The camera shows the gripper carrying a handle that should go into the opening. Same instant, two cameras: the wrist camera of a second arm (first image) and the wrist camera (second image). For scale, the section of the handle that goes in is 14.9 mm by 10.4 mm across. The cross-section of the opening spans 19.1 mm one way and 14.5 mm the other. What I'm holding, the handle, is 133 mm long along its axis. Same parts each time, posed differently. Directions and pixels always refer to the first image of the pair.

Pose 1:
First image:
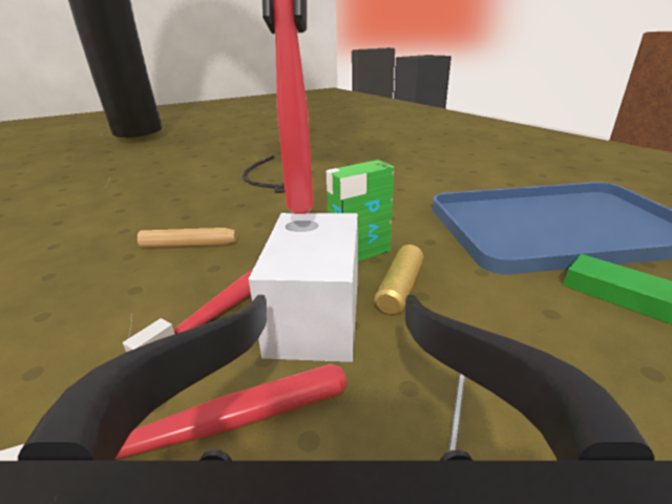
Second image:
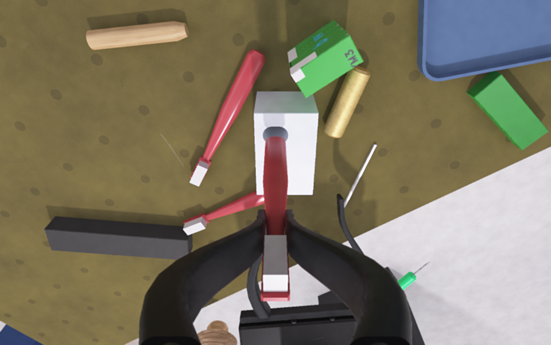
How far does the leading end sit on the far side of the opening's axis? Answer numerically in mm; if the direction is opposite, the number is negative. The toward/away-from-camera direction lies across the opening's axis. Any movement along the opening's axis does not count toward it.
0.0

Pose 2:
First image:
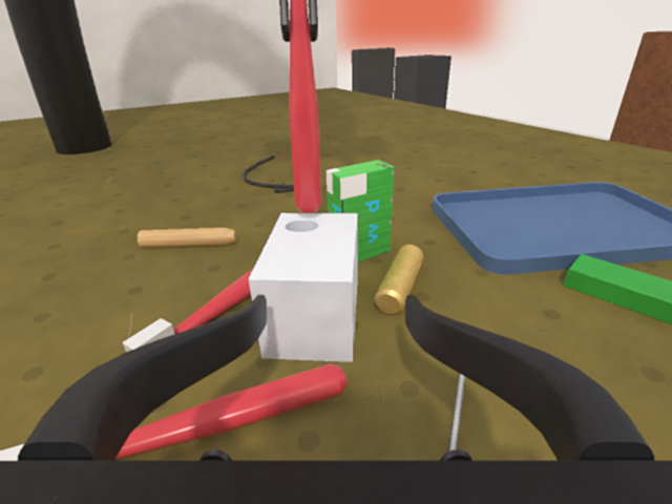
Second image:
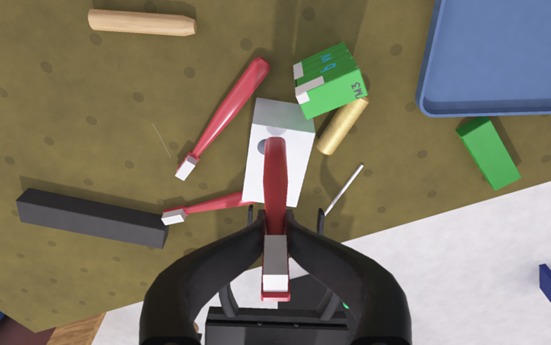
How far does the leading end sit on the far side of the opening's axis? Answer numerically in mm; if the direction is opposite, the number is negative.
8.8

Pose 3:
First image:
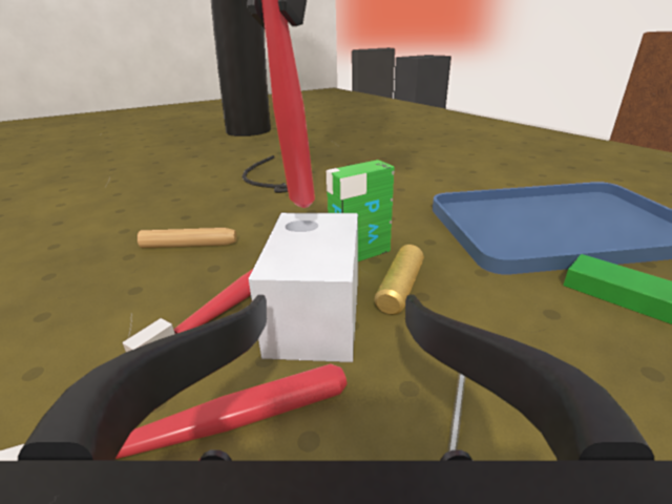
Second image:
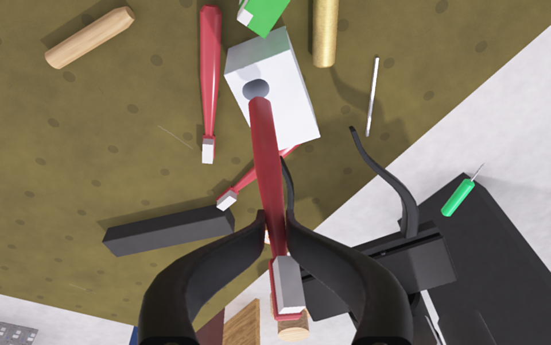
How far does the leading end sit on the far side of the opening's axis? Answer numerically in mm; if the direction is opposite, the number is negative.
-1.3

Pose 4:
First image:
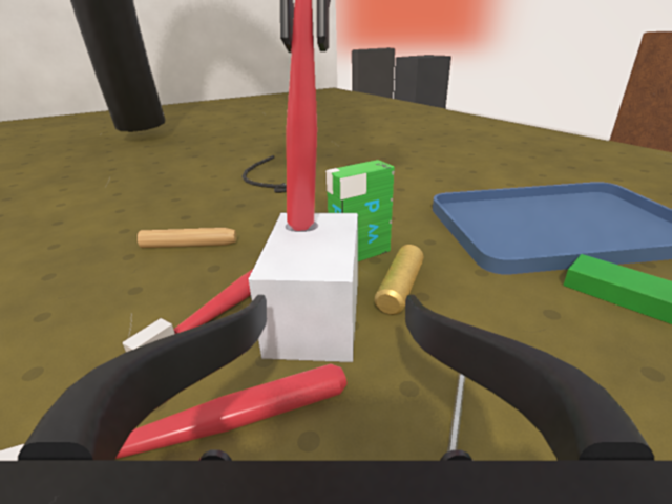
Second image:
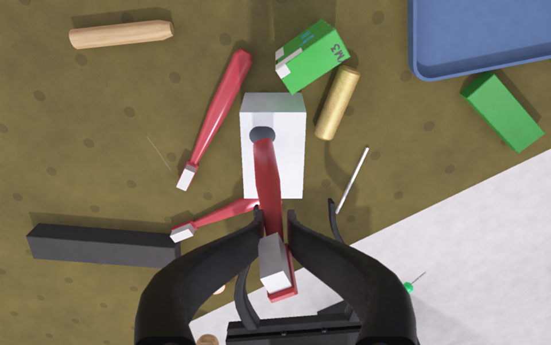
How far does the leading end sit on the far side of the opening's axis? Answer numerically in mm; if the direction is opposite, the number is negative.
-5.0

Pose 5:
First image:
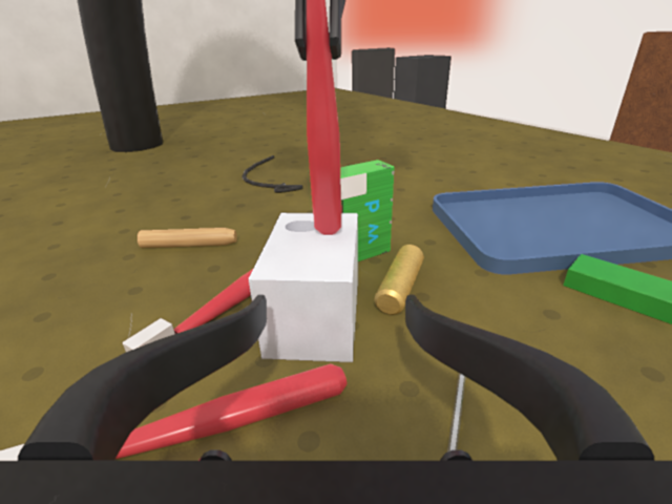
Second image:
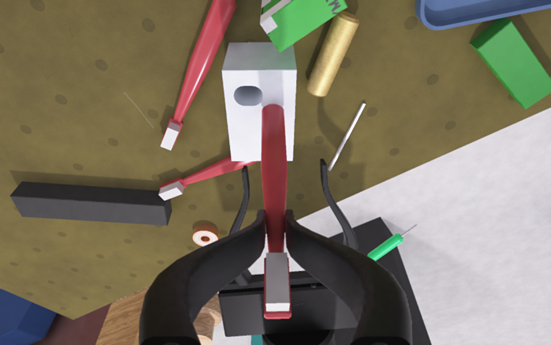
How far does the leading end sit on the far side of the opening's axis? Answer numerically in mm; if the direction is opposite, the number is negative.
-10.4

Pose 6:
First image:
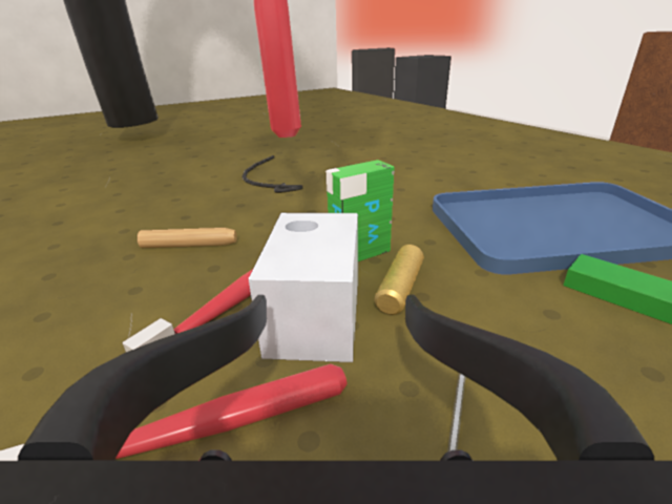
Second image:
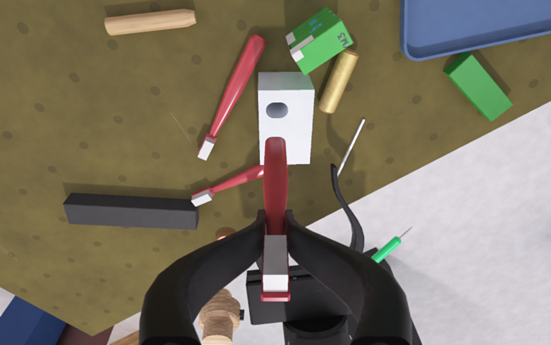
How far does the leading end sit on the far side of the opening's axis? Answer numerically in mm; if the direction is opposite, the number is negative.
-0.9
